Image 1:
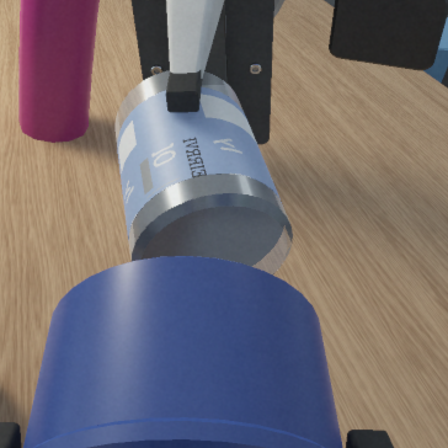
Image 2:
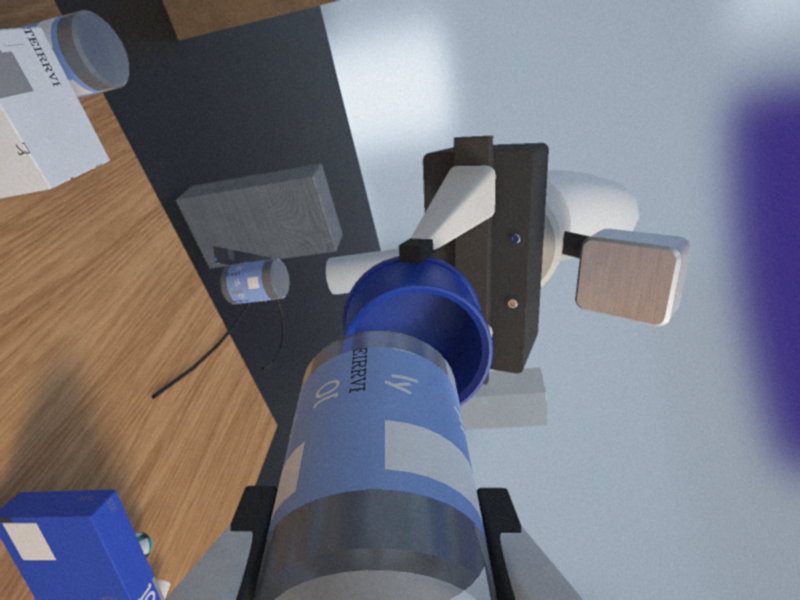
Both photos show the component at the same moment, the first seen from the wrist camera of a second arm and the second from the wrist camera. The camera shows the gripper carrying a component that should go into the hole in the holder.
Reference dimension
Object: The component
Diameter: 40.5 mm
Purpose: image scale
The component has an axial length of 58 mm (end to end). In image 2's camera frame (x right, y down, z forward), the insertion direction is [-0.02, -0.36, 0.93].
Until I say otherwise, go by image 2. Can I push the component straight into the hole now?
No. Tilt the component's tail end 10° toward the camera, pivoting on its leading end. Move the component 12.0 mm right and 7.3 mm away from the camera. Then push it straight in.
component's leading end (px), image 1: [214, 259]
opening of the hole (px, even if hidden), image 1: [185, 340]
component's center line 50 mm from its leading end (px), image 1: [182, 135]
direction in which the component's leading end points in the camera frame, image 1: [0.17, 0.65, -0.74]
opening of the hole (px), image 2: [417, 356]
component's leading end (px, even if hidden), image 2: [379, 387]
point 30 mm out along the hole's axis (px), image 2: [425, 408]
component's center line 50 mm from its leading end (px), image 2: [376, 581]
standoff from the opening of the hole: 29.5 mm
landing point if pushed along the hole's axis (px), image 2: [379, 339]
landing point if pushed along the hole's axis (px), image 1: [218, 372]
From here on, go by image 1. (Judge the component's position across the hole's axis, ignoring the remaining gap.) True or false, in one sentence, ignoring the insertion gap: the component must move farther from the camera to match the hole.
False, it must not move farther from the camera.
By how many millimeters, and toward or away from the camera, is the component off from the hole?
12.4 mm away from the camera.
